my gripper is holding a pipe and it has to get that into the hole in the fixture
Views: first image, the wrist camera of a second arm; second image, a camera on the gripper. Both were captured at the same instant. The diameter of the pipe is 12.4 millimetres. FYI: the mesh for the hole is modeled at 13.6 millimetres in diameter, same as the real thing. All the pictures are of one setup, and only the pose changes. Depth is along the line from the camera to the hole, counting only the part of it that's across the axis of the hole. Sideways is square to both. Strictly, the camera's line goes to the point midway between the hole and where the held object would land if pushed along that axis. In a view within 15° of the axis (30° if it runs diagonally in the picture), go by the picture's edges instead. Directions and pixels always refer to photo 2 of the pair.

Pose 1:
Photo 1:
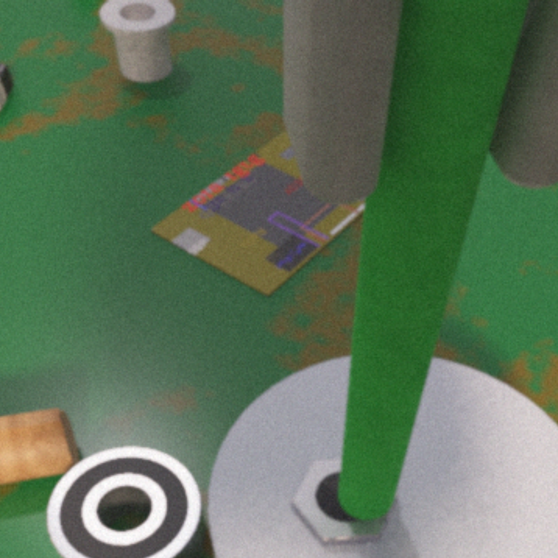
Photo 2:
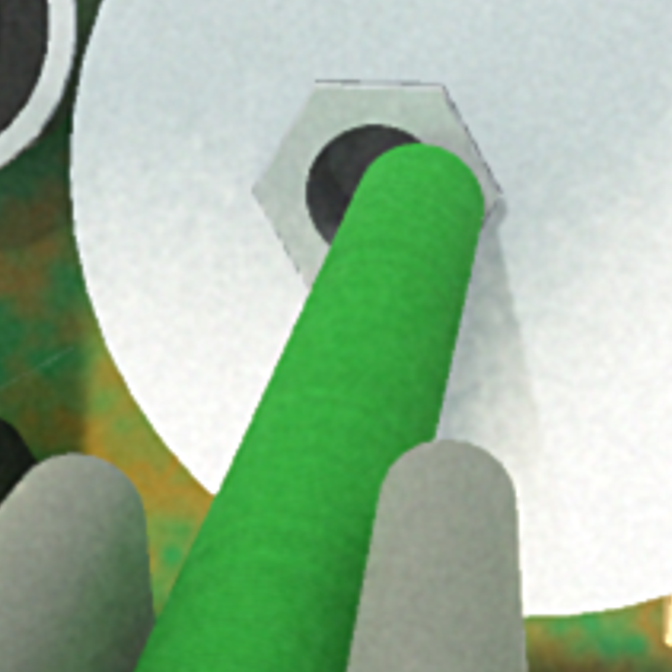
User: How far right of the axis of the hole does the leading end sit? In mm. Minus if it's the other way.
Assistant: 4.3
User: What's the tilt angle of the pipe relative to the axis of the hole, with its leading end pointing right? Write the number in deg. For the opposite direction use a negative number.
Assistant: 3
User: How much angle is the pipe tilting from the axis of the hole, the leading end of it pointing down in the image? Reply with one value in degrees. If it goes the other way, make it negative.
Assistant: -6
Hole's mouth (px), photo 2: [375, 194]
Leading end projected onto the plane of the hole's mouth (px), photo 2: [420, 203]

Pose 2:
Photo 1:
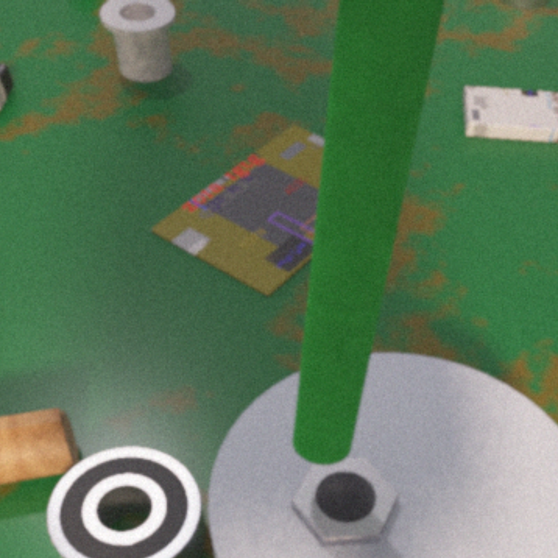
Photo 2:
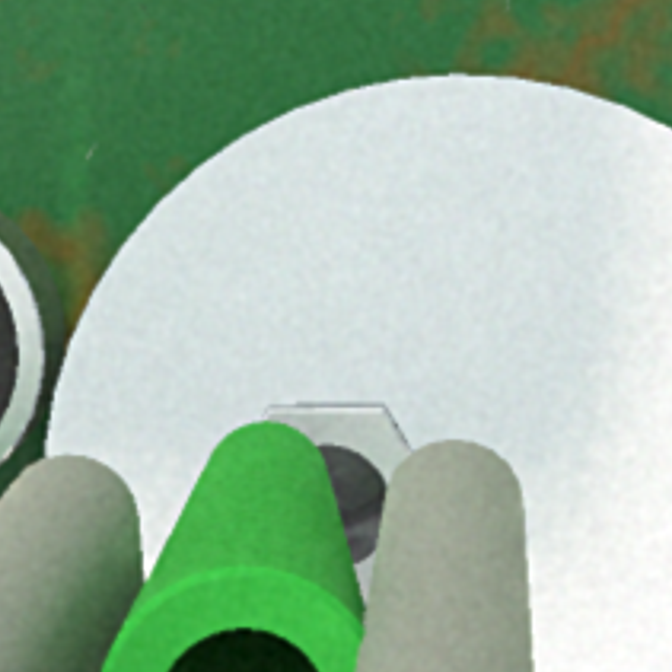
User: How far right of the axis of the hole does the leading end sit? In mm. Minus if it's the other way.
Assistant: -5.5
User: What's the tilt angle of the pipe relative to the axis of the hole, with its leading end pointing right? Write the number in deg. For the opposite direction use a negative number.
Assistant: -4
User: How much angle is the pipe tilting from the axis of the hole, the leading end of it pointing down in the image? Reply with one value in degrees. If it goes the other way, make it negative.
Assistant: 7
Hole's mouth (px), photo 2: [327, 508]
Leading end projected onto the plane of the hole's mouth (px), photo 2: [274, 457]

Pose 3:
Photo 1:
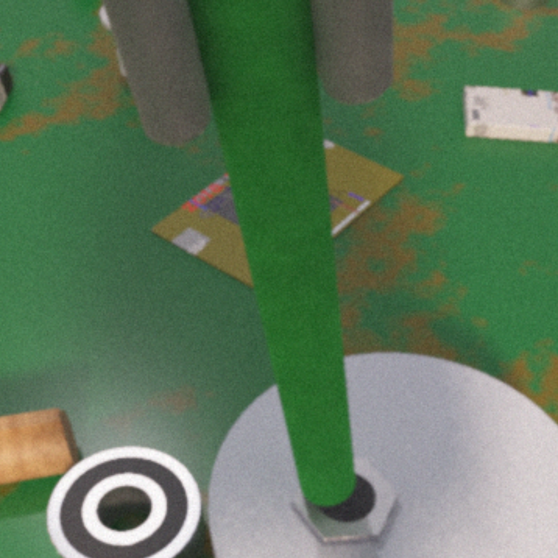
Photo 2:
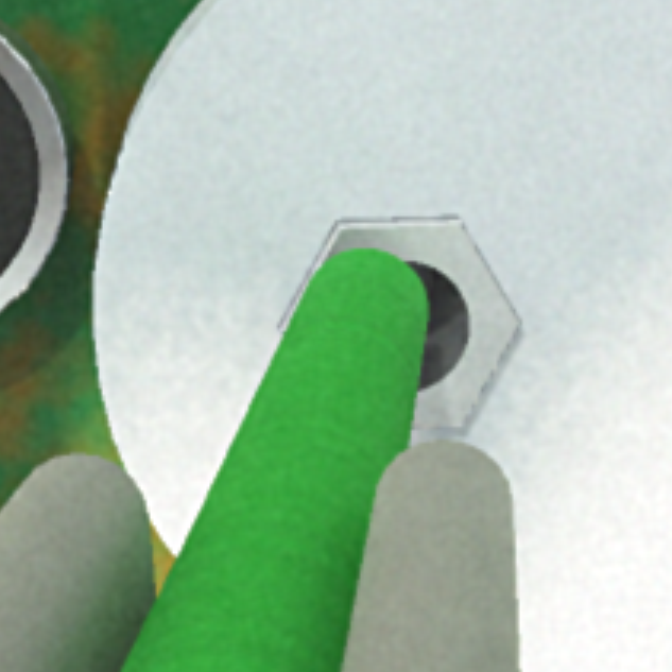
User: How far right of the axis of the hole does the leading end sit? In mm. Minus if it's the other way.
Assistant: -3.9
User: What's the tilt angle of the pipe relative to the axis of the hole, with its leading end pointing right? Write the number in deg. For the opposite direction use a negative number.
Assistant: 9
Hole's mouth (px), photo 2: [402, 327]
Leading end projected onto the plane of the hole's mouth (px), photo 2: [362, 304]

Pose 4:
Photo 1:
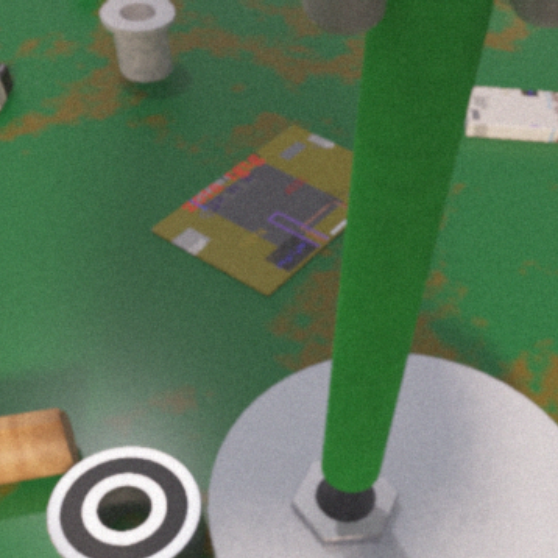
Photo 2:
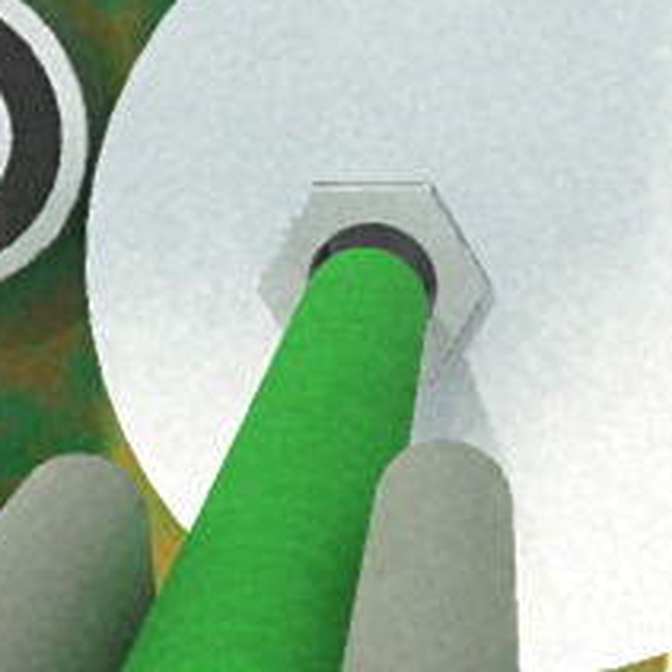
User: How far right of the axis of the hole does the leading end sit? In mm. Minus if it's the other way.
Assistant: 0.0
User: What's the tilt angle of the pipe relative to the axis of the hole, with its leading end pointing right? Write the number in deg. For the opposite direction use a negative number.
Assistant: 0
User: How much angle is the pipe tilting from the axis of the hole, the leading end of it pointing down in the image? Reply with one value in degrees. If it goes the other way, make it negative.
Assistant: 0
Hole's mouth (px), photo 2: [372, 287]
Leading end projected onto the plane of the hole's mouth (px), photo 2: [372, 287]

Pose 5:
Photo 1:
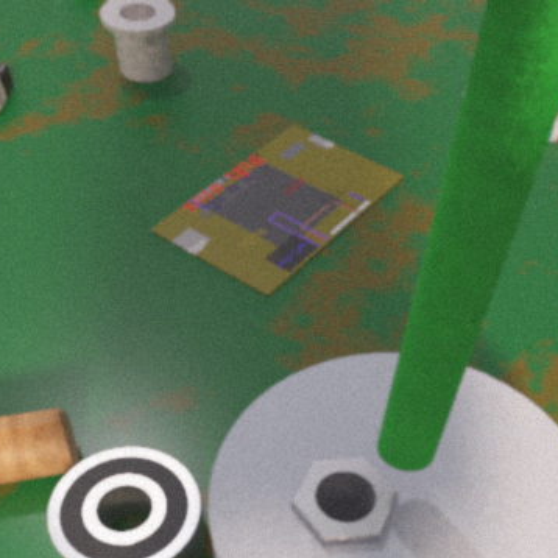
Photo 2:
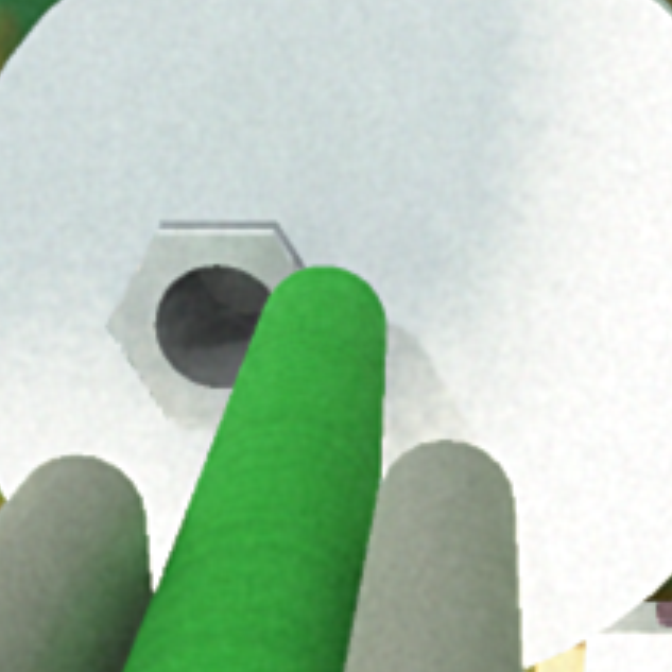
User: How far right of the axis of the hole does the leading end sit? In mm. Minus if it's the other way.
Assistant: 9.8
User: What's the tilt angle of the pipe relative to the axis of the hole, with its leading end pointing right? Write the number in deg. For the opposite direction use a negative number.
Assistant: -1
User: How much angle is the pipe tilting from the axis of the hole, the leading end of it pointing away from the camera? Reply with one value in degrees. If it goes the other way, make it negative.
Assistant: 7
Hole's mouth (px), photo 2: [219, 327]
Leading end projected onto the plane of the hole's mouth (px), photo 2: [334, 295]
